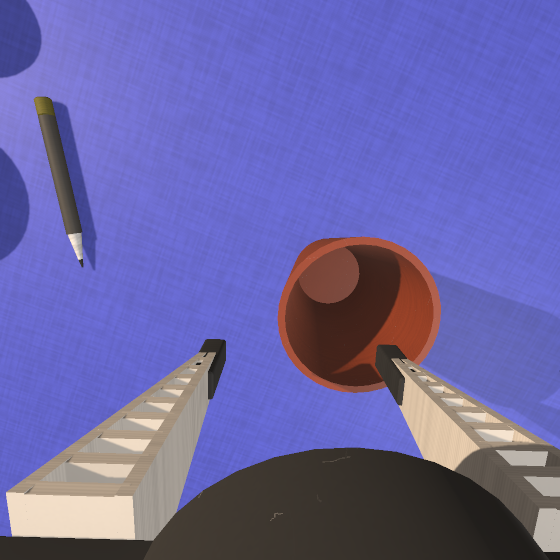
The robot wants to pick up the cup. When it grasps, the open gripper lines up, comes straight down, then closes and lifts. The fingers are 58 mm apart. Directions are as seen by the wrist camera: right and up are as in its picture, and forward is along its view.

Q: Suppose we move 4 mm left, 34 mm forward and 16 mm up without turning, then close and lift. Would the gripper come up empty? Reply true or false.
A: false

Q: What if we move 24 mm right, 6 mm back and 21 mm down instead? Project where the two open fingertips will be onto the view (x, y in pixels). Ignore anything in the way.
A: [289, 411] and [445, 416]

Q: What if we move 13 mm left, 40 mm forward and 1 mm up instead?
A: [212, 333] and [328, 337]
